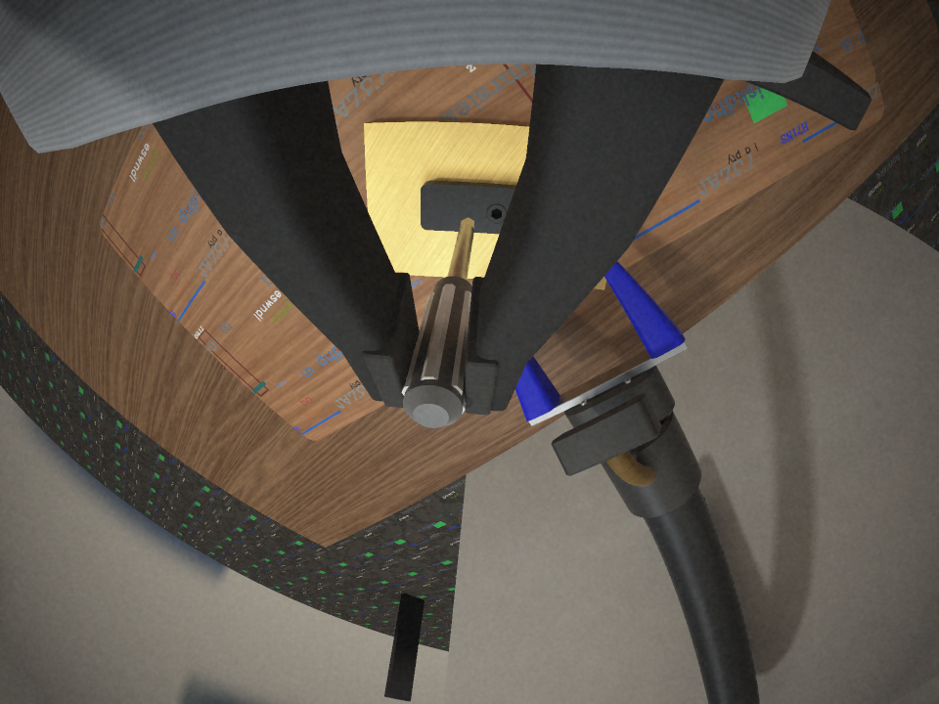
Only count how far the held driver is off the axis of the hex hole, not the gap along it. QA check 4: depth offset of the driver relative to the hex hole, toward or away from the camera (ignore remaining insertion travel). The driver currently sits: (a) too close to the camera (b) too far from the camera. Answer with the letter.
a
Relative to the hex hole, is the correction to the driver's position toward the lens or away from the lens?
Away from the lens
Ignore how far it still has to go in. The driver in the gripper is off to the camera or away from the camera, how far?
To the camera, 10.6 mm.
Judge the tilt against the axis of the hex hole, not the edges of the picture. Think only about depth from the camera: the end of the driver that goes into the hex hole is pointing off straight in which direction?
Toward the camera
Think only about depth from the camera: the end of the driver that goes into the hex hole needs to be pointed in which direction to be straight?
Away from the camera
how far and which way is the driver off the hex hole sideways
15.3 mm left
